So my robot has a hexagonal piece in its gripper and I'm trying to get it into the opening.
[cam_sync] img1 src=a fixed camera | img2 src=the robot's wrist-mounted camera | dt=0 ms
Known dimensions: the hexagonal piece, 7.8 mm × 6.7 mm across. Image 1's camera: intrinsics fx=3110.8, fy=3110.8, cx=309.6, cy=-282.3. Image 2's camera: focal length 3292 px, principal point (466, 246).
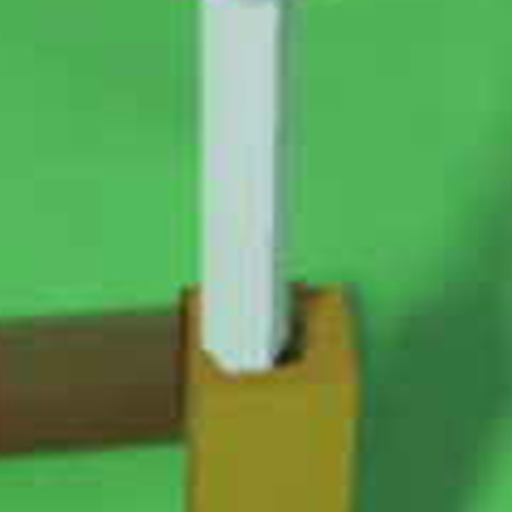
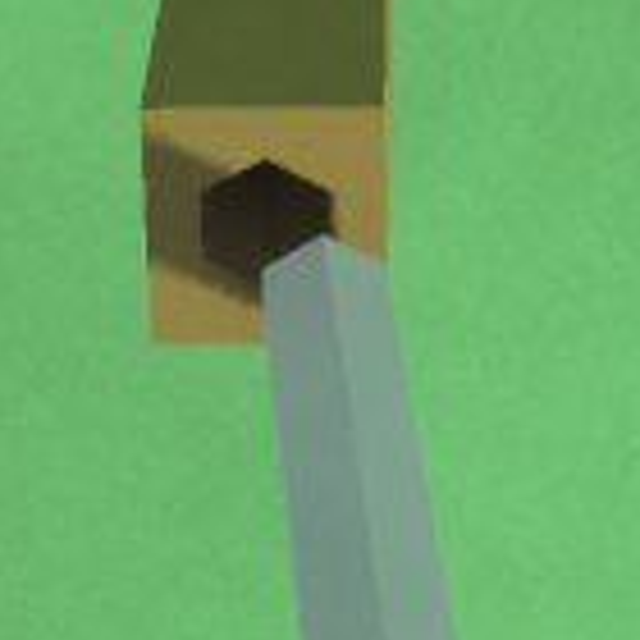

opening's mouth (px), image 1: (272, 336)
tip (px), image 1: (244, 343)
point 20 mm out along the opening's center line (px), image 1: (281, 171)
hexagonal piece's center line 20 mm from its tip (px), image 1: (246, 191)
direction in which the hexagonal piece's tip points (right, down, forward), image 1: [-0.02, 0.79, 0.61]
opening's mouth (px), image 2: (265, 228)
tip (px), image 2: (324, 295)
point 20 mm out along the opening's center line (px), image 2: (248, 405)
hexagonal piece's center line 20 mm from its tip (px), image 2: (353, 491)
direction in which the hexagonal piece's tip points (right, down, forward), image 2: [-0.11, -0.47, 0.88]
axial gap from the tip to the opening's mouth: 2.4 mm
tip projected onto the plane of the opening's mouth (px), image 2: (325, 275)
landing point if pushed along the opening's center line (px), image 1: (243, 362)

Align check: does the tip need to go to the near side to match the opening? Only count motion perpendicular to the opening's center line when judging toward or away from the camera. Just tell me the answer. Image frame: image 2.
yes

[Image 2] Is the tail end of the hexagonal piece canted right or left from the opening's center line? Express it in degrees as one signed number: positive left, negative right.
-5.8

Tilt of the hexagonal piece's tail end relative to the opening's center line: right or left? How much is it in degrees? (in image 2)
right, 5.8 degrees

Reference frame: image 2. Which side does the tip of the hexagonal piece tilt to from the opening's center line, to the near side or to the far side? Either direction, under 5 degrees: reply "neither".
neither

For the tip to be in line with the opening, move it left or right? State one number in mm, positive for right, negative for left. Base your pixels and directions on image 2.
-3.5

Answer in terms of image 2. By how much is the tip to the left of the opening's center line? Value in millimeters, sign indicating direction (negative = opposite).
-3.5

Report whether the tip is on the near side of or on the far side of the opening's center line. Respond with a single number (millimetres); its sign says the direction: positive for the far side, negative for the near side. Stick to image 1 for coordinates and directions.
-3.5

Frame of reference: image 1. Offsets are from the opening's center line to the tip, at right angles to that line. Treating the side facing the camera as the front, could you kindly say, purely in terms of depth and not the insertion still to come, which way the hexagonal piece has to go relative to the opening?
Toward the back
